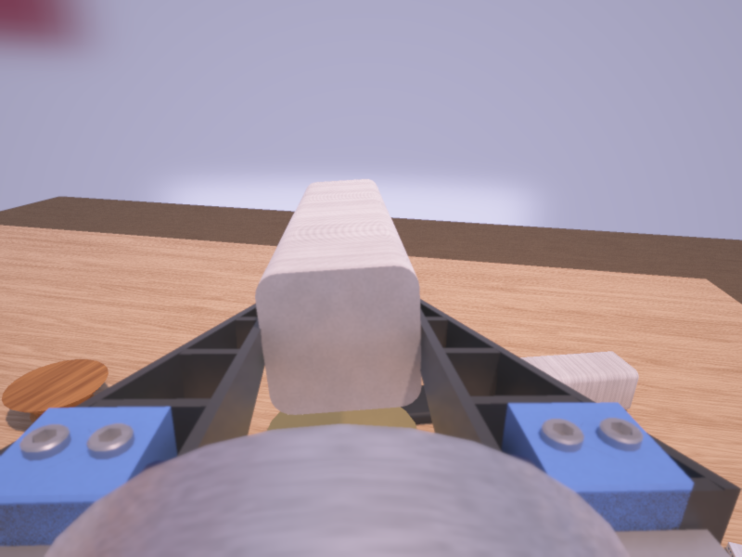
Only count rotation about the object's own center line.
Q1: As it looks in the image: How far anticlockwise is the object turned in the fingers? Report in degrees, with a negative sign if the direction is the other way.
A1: 4
